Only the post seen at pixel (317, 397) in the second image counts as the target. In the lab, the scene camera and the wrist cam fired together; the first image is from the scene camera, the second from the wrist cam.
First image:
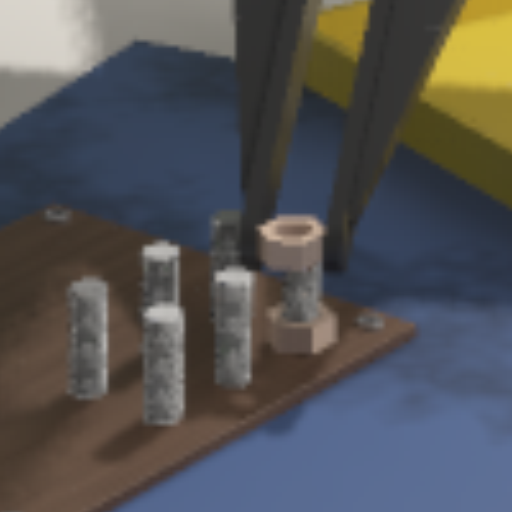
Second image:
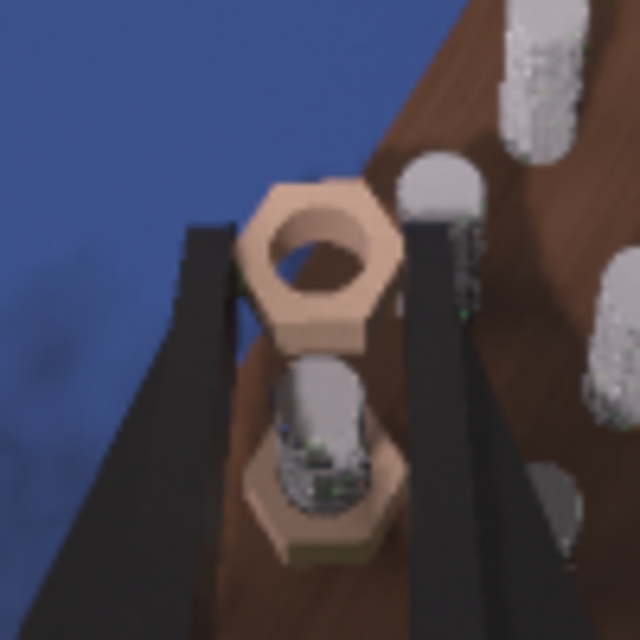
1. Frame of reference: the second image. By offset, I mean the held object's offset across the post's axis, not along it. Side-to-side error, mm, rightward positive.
1.0 mm
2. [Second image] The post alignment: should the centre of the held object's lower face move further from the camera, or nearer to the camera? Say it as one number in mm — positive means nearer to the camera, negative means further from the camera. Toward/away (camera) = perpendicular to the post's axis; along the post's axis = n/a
+7.5
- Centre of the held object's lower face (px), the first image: (292, 259)
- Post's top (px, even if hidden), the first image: (302, 240)
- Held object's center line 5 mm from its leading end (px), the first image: (292, 230)
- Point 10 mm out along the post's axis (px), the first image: (303, 183)
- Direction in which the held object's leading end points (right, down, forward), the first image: [-0.05, 0.97, 0.25]
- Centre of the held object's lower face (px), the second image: (321, 284)
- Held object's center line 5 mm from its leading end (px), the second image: (319, 250)
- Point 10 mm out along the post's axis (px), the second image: (310, 330)
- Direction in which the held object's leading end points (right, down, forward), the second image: [-0.05, 0.59, 0.80]
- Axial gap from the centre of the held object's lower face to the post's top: 0.2 mm
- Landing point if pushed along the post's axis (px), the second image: (321, 286)
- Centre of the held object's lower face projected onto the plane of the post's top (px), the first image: (292, 260)
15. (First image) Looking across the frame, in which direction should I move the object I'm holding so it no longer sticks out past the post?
To the right.
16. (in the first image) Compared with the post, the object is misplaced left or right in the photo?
Left
